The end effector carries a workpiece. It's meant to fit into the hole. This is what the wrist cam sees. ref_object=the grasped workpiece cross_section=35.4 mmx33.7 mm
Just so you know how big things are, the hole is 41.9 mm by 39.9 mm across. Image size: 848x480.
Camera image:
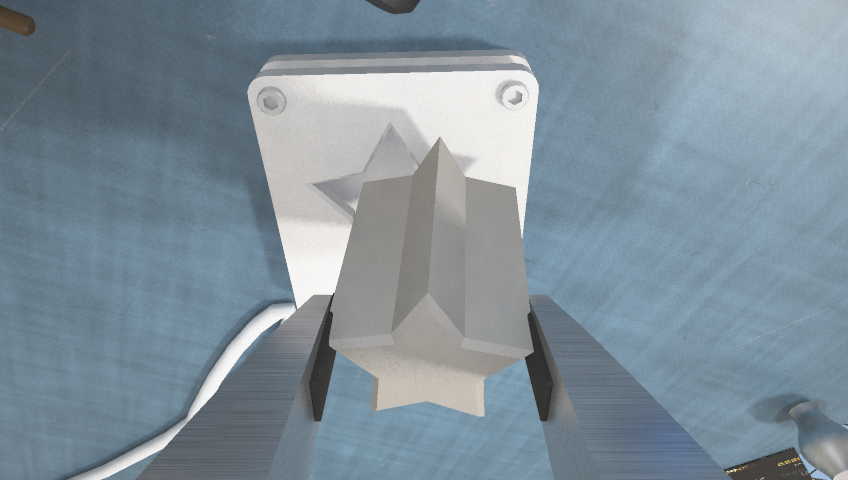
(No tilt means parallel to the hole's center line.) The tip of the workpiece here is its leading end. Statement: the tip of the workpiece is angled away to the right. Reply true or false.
true
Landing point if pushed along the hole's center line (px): (438, 184)
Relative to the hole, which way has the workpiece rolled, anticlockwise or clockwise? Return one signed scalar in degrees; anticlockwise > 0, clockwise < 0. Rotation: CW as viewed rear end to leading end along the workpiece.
-1
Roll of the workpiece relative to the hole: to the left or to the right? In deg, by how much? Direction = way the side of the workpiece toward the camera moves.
Right, 1°
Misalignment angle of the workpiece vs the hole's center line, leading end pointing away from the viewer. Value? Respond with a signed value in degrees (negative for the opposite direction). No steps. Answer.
-4
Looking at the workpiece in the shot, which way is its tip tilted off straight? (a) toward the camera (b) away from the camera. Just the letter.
a
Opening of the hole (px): (395, 207)
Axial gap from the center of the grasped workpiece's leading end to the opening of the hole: 0.0079 m
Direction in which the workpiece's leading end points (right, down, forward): [0.06, -0.66, 0.75]
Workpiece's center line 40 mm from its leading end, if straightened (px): (443, 321)
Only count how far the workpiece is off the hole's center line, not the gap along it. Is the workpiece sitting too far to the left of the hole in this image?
No
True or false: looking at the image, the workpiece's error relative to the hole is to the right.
True
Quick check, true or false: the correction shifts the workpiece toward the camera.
False
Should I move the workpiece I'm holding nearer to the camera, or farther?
I should move it farther.
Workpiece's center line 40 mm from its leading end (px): (429, 332)
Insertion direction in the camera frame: [0.00, -0.60, 0.80]
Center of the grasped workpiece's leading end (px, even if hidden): (438, 201)
